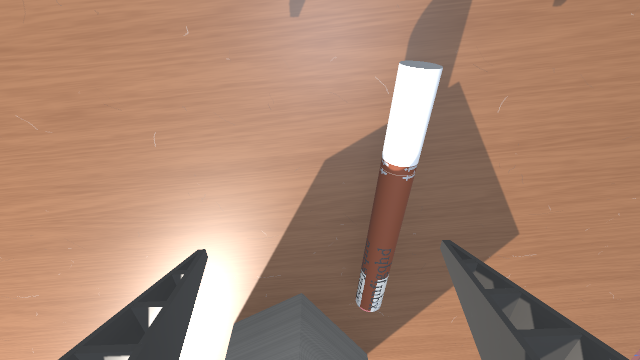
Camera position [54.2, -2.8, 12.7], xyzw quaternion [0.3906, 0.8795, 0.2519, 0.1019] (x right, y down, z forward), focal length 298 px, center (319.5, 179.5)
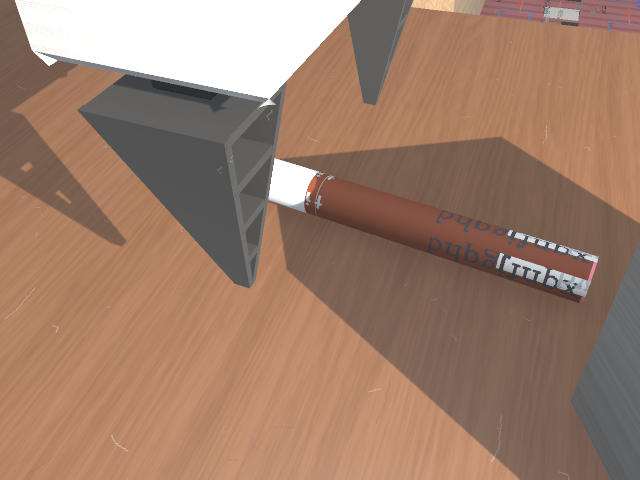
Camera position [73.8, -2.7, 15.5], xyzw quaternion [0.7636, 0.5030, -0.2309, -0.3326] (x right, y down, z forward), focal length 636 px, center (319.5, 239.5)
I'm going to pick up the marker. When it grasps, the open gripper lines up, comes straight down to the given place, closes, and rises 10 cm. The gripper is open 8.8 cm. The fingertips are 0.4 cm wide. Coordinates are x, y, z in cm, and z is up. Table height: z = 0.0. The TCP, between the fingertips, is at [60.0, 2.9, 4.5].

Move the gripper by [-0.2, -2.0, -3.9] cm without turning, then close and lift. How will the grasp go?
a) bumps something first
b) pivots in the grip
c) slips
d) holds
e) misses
a
